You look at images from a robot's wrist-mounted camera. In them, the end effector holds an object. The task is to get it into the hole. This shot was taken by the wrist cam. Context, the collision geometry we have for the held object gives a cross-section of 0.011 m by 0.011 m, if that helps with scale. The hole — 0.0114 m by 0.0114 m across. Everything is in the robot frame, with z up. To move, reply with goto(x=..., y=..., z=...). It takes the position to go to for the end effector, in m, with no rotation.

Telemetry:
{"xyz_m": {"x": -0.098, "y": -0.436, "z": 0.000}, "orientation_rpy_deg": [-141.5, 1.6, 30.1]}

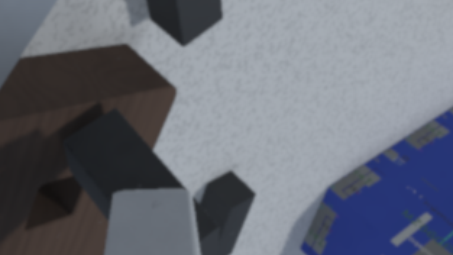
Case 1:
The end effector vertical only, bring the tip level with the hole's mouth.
goto(x=-0.098, y=-0.436, z=-0.002)
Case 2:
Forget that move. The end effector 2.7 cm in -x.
goto(x=-0.125, y=-0.436, z=0.000)
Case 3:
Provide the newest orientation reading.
[-141.5, 1.6, 30.1]
